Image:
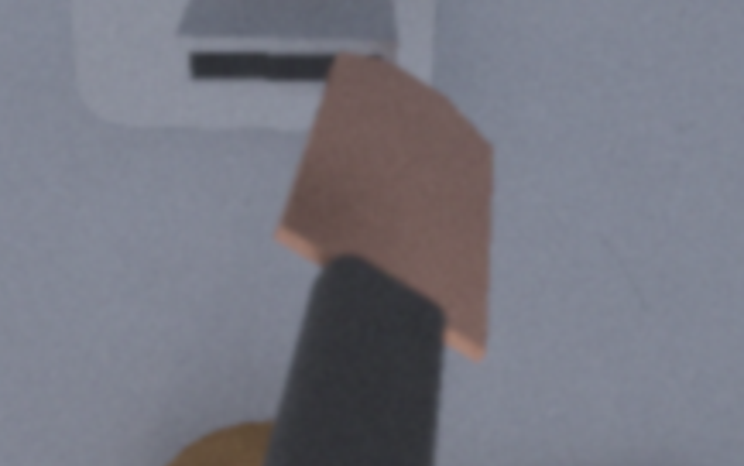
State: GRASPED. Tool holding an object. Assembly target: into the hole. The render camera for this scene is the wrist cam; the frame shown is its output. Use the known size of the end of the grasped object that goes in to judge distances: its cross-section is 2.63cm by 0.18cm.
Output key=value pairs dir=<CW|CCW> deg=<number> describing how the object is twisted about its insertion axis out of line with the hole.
dir=CW deg=31
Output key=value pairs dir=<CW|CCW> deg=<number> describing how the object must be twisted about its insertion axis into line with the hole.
dir=CCW deg=31
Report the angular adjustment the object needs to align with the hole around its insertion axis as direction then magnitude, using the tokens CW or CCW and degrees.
CCW 31
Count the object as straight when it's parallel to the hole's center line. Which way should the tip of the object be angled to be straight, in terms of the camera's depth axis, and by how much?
Away from the camera, 4°
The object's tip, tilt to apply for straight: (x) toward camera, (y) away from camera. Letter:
y
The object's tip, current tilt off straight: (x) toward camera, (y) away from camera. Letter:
x
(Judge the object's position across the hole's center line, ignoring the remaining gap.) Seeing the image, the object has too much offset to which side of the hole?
The right
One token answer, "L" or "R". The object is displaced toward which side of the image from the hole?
R
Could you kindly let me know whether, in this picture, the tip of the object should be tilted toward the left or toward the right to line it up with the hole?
The tip should be tilted toward the left.
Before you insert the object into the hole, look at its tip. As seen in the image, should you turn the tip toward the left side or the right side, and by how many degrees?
The left side, 7 degrees
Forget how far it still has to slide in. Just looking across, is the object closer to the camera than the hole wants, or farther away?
farther away
